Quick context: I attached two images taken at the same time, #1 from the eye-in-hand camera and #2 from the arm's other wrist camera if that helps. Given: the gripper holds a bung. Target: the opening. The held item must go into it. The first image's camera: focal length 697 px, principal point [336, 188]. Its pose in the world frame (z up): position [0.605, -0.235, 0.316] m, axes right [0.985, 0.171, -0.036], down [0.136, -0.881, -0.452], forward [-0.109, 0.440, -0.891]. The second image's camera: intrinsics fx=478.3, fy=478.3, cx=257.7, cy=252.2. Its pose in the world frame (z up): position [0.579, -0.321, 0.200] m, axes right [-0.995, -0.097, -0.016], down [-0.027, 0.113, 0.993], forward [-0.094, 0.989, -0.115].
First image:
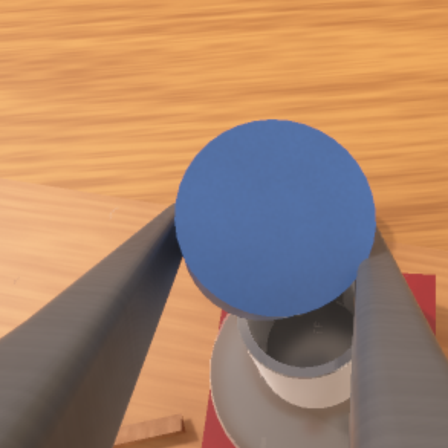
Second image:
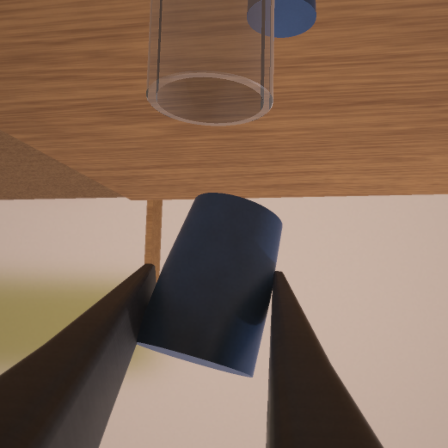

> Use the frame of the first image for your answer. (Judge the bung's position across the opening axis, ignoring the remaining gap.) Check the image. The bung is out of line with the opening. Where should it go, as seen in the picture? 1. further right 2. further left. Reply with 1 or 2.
1
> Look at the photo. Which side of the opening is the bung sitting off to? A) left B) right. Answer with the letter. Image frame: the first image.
A
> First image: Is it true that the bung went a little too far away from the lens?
Yes
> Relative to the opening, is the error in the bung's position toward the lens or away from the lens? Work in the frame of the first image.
Away from the lens
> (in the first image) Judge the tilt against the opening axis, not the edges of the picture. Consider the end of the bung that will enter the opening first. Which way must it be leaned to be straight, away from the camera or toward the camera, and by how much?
Toward the camera, 16°
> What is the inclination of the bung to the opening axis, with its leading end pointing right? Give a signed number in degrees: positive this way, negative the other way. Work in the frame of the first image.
-9
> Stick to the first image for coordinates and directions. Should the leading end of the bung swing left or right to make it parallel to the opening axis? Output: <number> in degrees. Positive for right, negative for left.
9
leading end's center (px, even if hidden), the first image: [254, 256]
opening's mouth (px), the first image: [306, 306]
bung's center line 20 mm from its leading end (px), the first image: [263, 240]
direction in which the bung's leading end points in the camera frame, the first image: [-0.20, 0.25, 0.95]
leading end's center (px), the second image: [238, 214]
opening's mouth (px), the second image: [210, 102]
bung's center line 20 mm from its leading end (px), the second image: [218, 278]
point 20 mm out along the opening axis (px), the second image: [208, 167]
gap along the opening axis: 34 mm
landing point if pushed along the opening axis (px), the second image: [240, 103]
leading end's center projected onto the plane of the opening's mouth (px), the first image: [272, 303]
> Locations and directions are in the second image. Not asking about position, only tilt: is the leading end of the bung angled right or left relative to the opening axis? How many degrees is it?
15 degrees right
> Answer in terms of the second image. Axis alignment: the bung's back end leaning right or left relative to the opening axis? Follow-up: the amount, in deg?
15 degrees left
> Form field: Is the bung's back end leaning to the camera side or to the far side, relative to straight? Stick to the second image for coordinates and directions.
The back end leans 10° to the camera side.
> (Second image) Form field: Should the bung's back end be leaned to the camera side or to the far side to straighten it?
The back end should be leaned 10° to the far side.
